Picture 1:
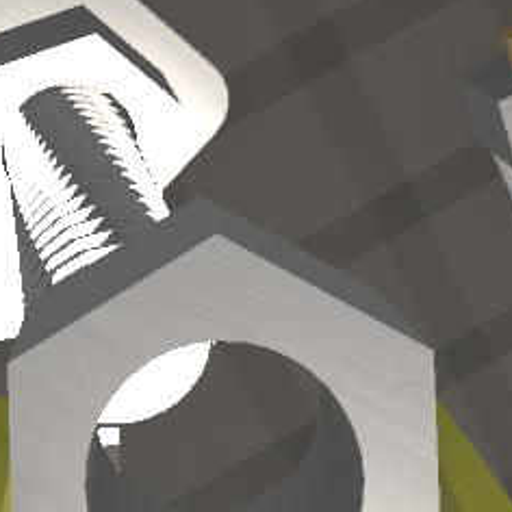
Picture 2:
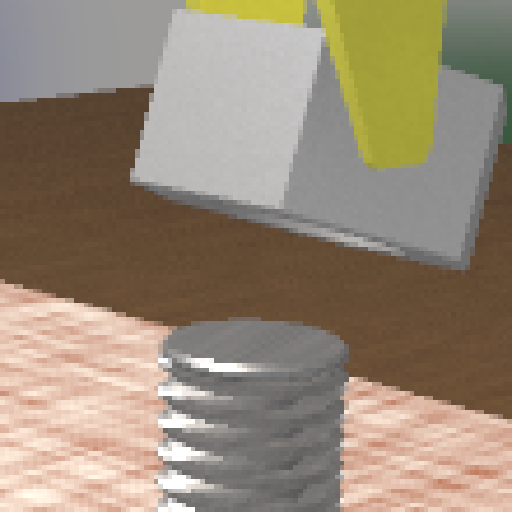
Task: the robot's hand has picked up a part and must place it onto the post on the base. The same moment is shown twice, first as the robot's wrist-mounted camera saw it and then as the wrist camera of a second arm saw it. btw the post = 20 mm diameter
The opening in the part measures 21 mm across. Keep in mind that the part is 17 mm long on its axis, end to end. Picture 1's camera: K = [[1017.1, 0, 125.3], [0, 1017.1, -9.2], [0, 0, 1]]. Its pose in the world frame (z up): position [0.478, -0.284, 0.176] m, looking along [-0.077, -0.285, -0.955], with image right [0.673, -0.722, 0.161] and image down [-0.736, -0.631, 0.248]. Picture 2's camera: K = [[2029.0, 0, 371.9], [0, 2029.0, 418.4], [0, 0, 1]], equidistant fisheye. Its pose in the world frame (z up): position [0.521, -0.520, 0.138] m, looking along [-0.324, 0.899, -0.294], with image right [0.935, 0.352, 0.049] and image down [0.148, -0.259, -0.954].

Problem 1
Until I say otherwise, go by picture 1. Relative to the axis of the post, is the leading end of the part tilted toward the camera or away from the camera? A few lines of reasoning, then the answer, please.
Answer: Leading end at (206, 397)
10 mm back along its center line: (216, 442)
If it were straight, that would be at (235, 473)
The difference has a component of 31.0 px toward the camera
At about 10.07 px/mm, that's 31.0 / 10.07 = 3.1 mm
Its tail end leans asin(3.1 / 10) = 18° that way, so its leading end points away from the camera
Final answer: away
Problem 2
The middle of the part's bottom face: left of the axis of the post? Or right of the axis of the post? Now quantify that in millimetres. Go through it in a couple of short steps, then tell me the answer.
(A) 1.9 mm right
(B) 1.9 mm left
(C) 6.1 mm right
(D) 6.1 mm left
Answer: Leading end at (206, 397), post at (124, 347)
Gap along the axis ≈ 12.9 mm
Pushed straight on, it lands at (177, 319)
Its miss has a component of 58.8 px right
Scale that way ≈ 9.69 px/mm
Offset = 58.8 / 9.69 = 6.1 mm
Final answer: C
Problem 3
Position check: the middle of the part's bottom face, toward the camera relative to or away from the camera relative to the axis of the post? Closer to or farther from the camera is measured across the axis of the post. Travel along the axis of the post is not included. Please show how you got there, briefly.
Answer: Picture 1: leading end at (206, 397), post at (124, 347)
Picture 2: leading end at (304, 228), post at (254, 341)
Let g be the gap along the axis, d the offset away from picture 1's camera, and s the offset to the right in picture 1
s ≈ 6.1 mm
In picture 1 it looks 6.2 mm out along the axis: 0.57 g + 0.82 d - 0.04 s = 6.2
In picture 2 it looks 11.3 mm out along the axis: 0.97 g - 0.15 d - 0.21 s = 11.3
Solving: g = 12.8 mm, d = -1.0 mm
Final answer: toward
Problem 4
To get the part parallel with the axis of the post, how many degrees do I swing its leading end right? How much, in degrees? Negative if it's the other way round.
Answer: -4
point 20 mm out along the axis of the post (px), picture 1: (162, 485)
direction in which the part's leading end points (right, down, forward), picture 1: [0.00, 0.03, 1.00]
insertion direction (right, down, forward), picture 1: [-0.16, -0.25, 0.96]
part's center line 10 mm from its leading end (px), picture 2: (329, 129)
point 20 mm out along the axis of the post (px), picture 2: (262, 147)
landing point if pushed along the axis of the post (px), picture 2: (299, 354)
